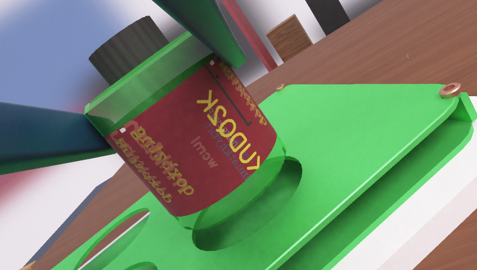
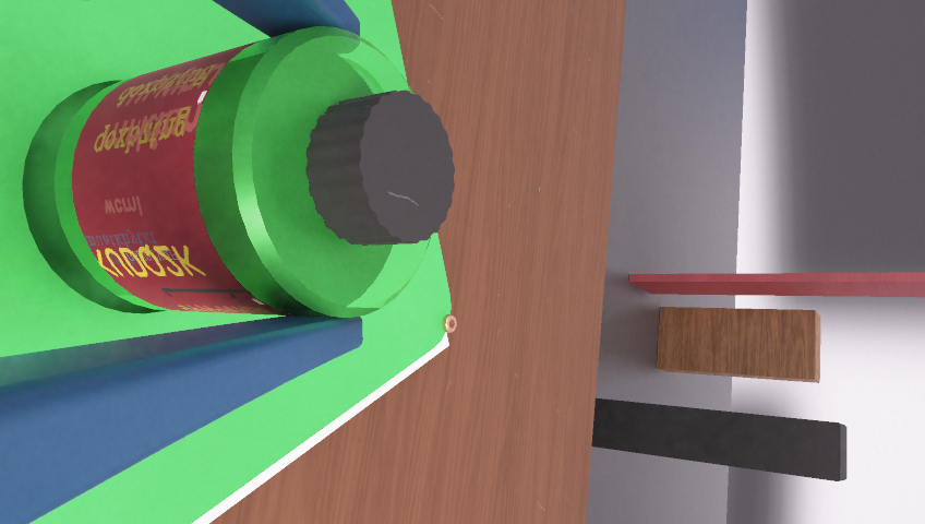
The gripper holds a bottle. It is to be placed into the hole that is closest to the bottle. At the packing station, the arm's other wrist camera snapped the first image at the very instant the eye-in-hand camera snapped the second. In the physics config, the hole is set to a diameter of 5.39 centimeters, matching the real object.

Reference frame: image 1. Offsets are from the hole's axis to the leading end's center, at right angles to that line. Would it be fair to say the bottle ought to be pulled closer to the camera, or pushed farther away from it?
pulled
